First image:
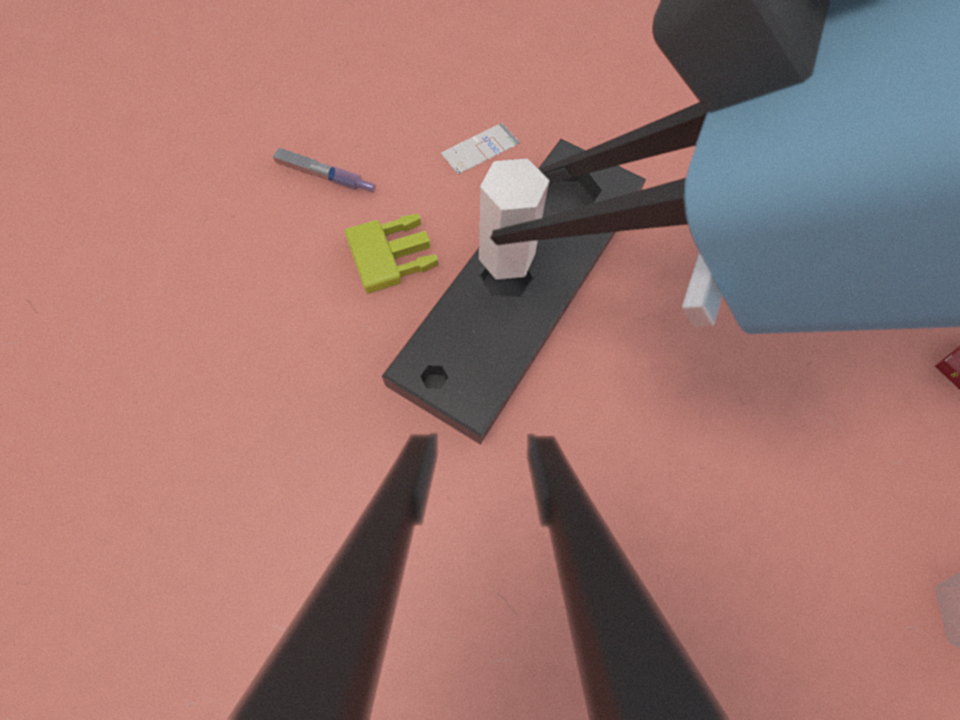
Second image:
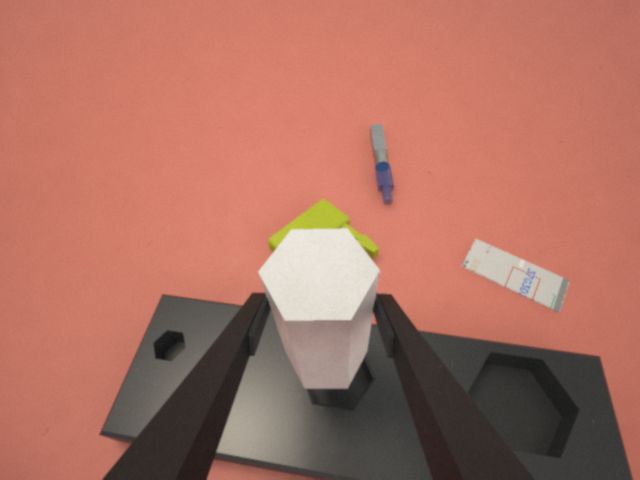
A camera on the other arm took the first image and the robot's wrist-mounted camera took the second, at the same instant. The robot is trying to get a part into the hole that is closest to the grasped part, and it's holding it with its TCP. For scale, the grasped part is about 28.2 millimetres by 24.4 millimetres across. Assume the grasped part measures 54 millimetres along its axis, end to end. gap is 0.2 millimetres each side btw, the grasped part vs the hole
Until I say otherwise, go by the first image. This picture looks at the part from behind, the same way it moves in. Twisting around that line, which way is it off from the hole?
Counterclockwise.

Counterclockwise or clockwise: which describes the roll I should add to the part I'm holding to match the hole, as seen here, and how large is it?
Clockwise, 9°.

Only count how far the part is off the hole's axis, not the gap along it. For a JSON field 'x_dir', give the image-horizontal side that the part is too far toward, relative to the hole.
left

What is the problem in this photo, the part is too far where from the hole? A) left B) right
A

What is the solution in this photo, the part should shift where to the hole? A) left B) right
B

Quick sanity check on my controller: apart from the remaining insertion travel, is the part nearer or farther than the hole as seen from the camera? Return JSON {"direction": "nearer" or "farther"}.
{"direction": "nearer"}

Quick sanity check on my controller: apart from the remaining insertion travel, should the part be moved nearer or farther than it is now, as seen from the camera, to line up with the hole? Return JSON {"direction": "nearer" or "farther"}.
{"direction": "farther"}

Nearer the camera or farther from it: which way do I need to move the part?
Farther from it.
